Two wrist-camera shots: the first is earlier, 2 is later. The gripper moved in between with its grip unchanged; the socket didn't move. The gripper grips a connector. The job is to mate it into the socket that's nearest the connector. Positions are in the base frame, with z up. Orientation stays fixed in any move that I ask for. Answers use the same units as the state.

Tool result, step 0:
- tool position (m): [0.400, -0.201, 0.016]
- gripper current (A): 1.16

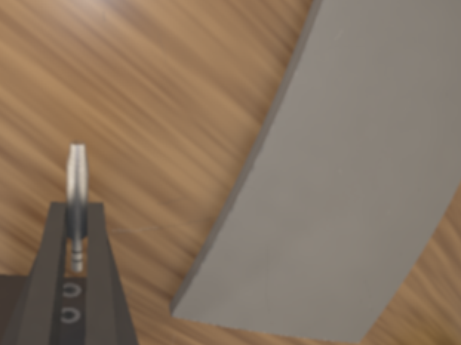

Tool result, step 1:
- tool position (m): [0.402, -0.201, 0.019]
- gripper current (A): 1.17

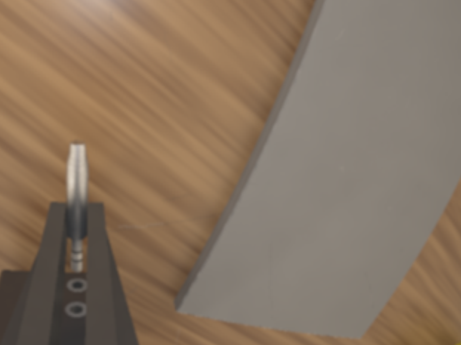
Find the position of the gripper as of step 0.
[0.400, -0.201, 0.016]

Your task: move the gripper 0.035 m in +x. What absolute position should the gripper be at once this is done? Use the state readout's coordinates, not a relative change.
[0.437, -0.201, 0.019]
